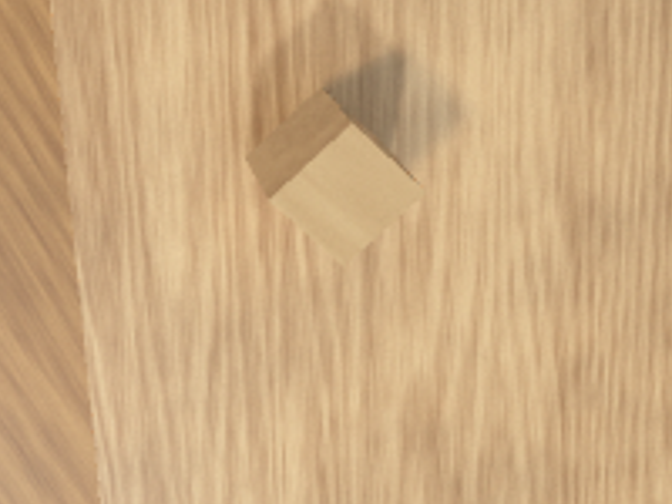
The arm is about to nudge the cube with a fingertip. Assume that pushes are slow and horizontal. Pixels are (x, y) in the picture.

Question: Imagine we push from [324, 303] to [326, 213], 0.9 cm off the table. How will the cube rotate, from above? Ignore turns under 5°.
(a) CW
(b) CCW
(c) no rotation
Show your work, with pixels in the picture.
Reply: In the picture, it goes mostly up.
The center of mass is at [332, 174]. Projected to the push's height, it's at [327, 168].
The push's line passes through the center of mass.
Pushing up, through the center of mass, slides it with almost no turn.
Answer: c
